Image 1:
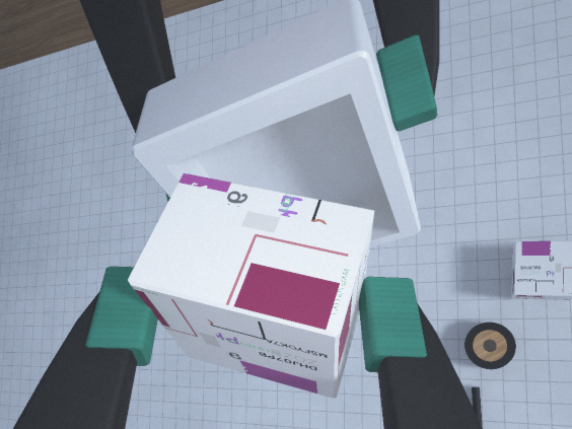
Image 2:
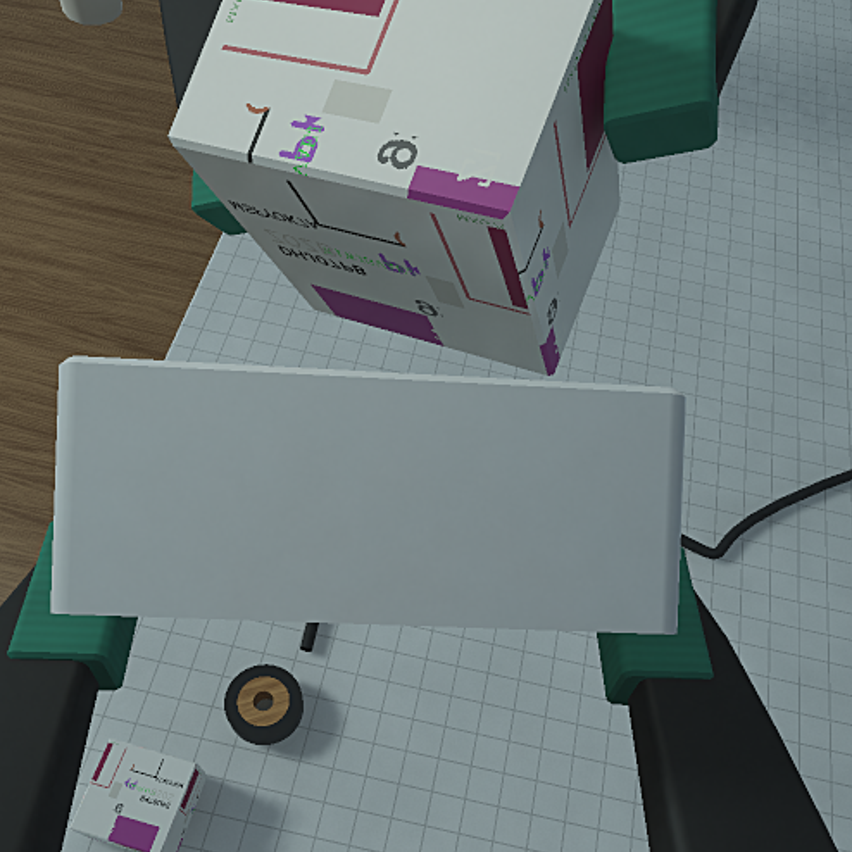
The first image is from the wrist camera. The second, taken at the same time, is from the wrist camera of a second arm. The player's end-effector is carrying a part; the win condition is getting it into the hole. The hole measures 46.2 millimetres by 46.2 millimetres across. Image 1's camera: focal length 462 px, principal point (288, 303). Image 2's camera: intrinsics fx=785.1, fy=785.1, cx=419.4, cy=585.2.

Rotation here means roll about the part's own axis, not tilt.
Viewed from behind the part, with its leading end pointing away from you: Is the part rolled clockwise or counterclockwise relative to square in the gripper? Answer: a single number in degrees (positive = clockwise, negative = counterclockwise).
-9
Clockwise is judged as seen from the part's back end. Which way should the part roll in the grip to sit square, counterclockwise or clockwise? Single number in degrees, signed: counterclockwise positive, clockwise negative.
-9
